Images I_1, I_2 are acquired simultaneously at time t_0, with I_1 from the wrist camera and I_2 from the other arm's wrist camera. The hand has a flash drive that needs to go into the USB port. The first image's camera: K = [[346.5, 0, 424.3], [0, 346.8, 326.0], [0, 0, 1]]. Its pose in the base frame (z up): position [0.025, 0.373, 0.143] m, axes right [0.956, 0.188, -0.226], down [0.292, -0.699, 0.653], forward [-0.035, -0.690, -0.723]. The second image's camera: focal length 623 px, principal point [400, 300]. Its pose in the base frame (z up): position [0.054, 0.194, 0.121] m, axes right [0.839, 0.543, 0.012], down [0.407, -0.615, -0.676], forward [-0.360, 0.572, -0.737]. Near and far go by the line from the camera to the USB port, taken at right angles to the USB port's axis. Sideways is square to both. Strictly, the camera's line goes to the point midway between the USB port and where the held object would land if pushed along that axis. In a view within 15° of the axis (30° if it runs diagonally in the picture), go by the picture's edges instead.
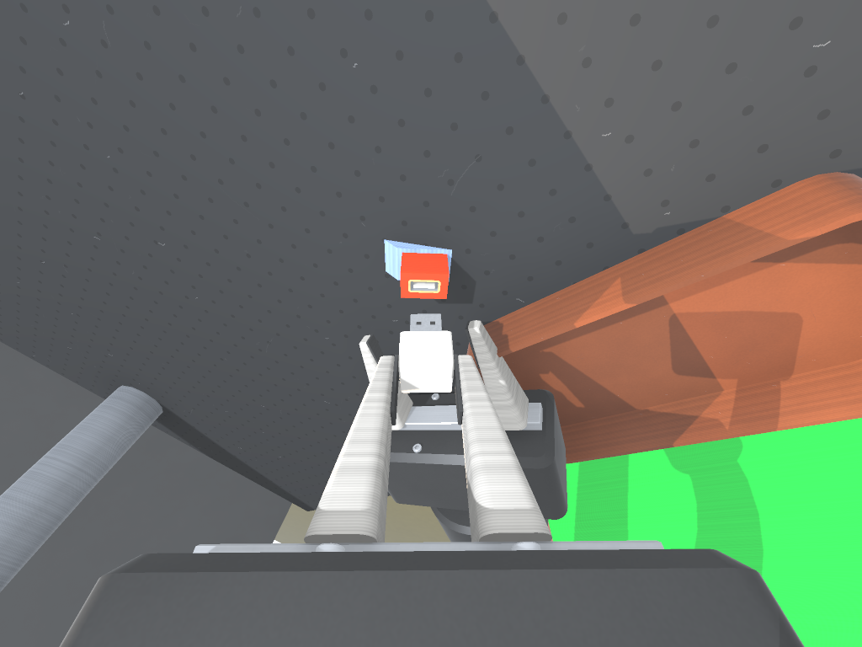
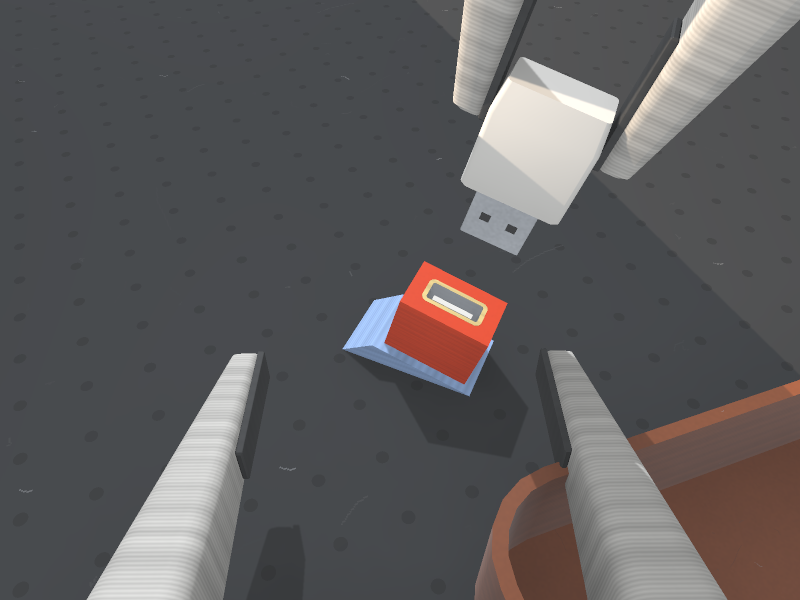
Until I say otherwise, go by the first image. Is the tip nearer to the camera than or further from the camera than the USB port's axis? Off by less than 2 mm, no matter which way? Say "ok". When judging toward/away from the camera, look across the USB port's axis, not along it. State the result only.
ok

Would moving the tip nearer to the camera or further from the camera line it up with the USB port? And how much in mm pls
0 mm

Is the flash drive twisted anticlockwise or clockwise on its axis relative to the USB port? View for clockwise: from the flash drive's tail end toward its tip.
anticlockwise
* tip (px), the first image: [425, 317]
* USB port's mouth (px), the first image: [424, 286]
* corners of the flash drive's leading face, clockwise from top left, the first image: [410, 313], [440, 313], [440, 321], [410, 322]
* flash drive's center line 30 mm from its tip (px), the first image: [426, 376]
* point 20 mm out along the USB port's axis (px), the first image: [424, 315]
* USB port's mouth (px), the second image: [455, 302]
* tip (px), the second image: [491, 236]
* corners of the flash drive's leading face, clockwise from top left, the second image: [466, 216], [522, 241], [516, 256], [459, 230]
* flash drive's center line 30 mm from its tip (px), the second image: [555, 108]
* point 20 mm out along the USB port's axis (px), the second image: [484, 242]
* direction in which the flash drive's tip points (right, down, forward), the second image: [-0.22, 0.59, 0.78]
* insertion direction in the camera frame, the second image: [-0.22, 0.59, 0.78]
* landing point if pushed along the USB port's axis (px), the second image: [458, 301]
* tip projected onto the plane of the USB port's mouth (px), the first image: [425, 285]
